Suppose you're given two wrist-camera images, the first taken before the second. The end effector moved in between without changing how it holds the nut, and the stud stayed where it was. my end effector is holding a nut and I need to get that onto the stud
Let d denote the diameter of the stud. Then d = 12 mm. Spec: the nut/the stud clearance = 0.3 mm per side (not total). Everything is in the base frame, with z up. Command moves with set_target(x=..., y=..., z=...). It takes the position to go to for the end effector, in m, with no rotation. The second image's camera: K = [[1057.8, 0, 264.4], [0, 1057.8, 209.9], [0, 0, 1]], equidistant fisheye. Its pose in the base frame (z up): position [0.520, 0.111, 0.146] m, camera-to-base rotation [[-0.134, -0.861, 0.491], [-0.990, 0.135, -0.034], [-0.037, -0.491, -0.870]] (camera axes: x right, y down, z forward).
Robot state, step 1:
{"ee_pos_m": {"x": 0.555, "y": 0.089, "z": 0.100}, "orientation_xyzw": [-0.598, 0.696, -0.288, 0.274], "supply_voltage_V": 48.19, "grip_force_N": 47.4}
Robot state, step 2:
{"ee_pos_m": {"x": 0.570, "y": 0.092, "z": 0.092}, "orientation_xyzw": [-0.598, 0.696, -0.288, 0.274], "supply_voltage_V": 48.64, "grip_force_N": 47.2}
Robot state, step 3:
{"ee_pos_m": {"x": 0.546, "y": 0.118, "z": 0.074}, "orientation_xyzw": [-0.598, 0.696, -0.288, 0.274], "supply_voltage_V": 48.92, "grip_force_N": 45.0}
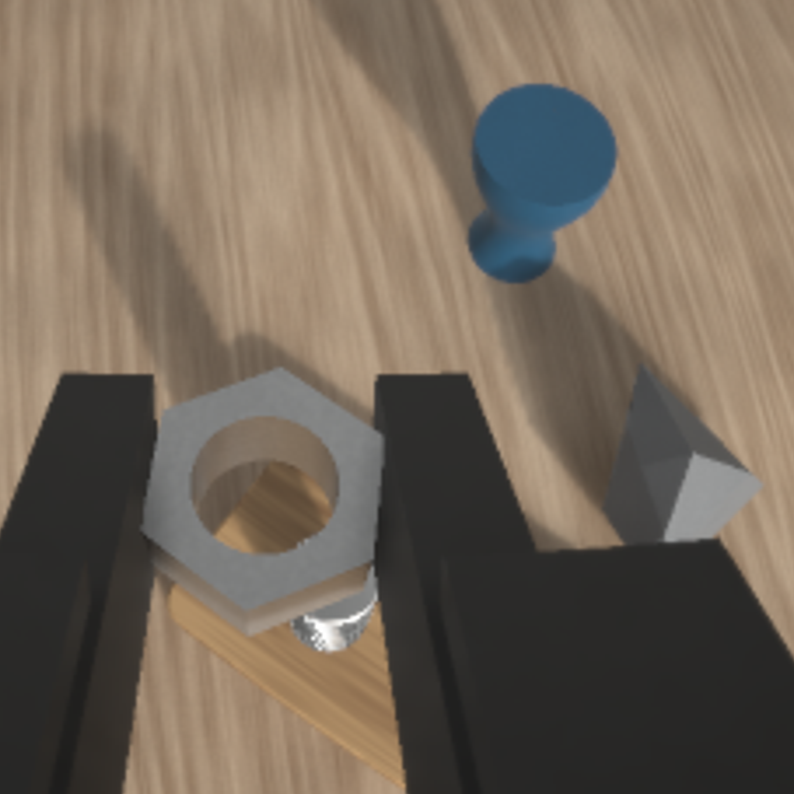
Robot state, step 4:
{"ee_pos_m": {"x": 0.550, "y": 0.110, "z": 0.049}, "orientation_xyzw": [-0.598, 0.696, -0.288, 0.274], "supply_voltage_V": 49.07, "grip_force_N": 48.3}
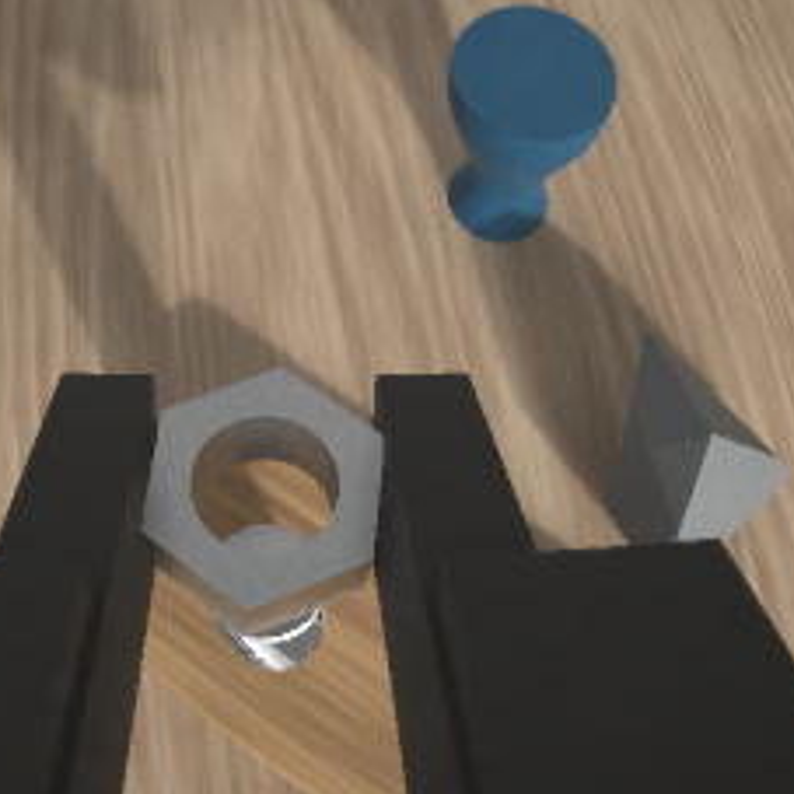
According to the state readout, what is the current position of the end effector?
{"x": 0.550, "y": 0.110, "z": 0.049}
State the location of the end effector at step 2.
{"x": 0.570, "y": 0.092, "z": 0.092}
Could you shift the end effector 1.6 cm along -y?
set_target(x=0.550, y=0.094, z=0.049)
